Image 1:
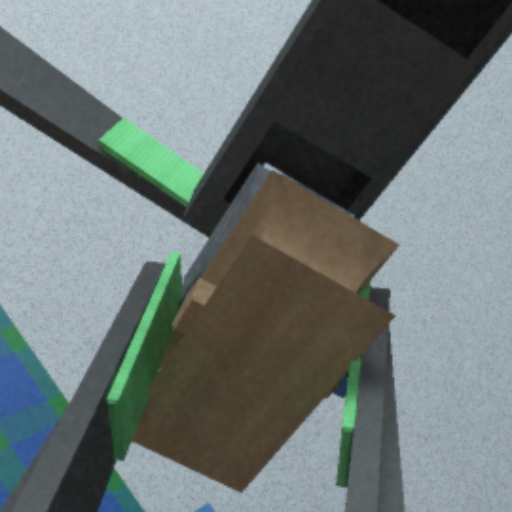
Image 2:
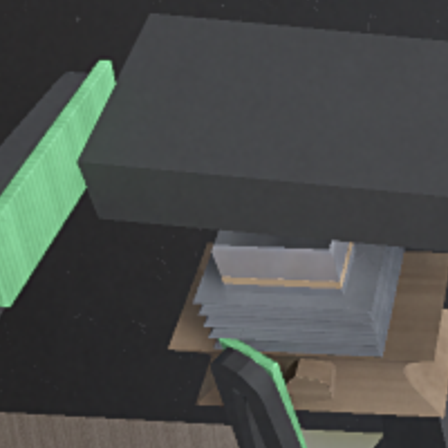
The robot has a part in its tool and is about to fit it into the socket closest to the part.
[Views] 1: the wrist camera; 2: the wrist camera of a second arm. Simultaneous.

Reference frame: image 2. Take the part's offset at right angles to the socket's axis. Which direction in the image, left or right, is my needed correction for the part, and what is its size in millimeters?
Right, 1.3 mm

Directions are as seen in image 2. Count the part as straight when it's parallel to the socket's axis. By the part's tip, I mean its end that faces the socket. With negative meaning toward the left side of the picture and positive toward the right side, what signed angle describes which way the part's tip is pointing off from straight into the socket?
-4°

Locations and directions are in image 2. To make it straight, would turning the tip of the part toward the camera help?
Yes
